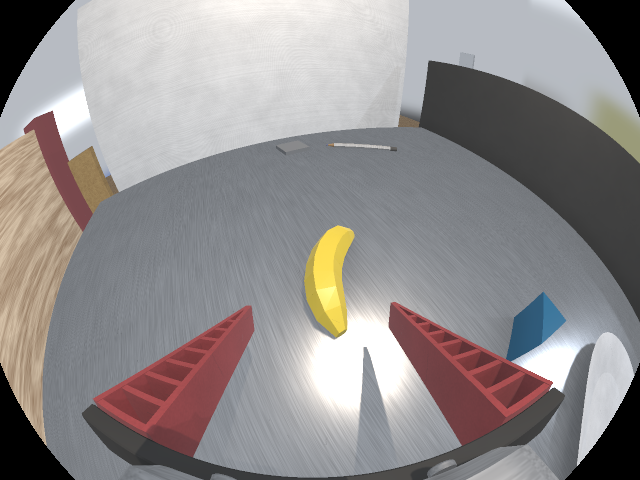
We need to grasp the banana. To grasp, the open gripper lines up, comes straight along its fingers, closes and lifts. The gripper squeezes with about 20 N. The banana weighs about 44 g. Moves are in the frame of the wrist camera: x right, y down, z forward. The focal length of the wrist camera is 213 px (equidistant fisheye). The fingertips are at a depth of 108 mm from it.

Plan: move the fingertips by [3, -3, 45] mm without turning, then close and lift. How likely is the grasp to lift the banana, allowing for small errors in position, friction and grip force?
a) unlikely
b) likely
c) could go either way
b

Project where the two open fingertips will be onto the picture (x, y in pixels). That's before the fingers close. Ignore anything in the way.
[274, 294] and [374, 291]
